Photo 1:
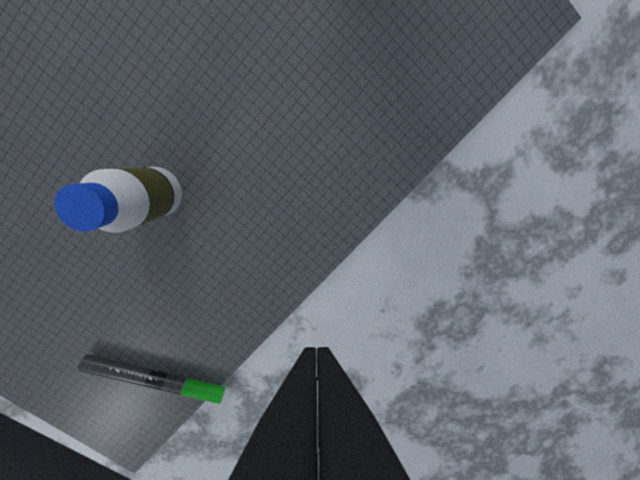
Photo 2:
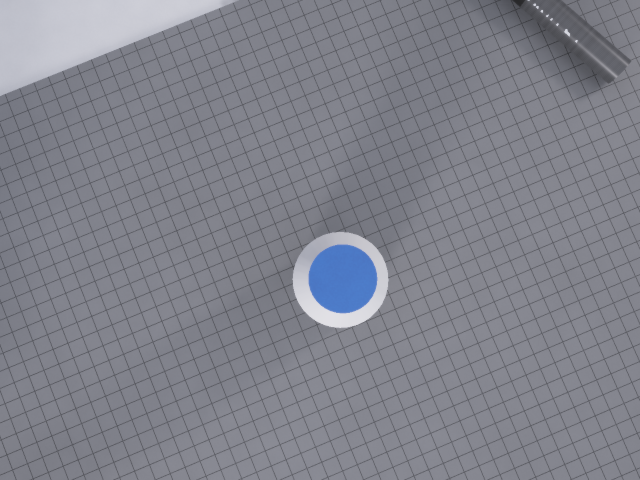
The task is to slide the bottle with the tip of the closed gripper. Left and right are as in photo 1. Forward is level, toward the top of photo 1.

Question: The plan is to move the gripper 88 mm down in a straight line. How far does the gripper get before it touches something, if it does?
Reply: All the way
